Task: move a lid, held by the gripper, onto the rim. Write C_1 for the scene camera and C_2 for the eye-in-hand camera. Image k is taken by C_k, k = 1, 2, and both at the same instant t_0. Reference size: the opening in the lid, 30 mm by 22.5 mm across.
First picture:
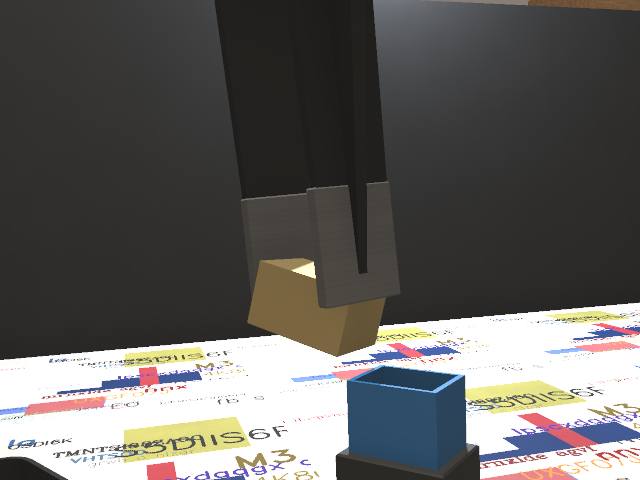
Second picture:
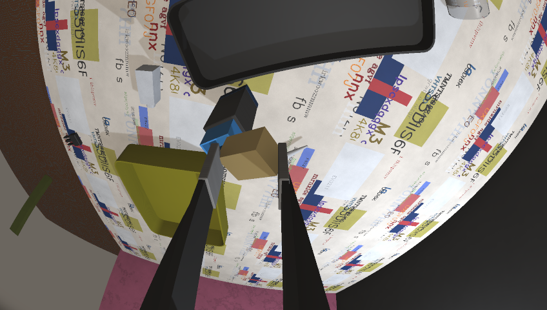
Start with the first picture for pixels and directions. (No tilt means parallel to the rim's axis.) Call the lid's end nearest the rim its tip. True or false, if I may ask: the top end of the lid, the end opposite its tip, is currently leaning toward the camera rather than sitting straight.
True

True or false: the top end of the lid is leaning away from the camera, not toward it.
False

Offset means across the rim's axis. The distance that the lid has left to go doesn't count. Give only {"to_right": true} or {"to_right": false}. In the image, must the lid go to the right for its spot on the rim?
{"to_right": true}

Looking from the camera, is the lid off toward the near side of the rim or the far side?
Far side

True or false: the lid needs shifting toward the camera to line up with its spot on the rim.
True

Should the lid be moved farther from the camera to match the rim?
No

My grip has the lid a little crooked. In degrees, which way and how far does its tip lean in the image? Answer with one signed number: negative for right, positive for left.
14°
